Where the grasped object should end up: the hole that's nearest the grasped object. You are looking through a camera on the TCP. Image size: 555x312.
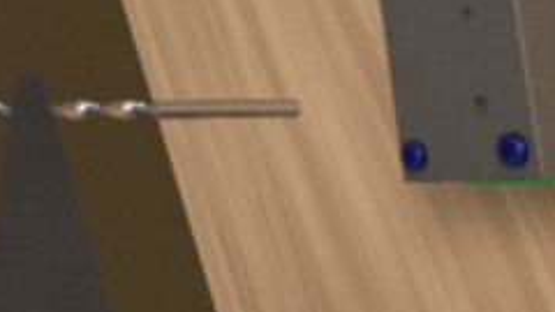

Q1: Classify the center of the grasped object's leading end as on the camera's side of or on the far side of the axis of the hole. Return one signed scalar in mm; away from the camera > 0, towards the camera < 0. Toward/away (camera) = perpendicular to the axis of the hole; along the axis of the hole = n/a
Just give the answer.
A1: -2.8
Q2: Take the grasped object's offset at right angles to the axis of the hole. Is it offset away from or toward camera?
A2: Toward
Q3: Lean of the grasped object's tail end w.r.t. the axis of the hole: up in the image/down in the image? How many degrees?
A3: Up, 2.9°
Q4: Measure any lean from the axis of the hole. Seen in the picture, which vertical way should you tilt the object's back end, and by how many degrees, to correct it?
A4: Down, 2.9°
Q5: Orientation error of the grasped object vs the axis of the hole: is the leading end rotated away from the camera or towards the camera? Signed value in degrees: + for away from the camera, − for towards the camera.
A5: -8.3
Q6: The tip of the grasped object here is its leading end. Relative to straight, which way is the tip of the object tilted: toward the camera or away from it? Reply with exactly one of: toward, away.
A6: toward
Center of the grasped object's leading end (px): (297, 108)
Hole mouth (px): (480, 105)
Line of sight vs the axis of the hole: 47.2°
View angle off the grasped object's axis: 63.7°
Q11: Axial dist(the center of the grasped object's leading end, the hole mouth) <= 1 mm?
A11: No
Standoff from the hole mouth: 43.6 mm
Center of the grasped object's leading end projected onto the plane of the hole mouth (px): (490, 95)
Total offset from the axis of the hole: 3.3 mm
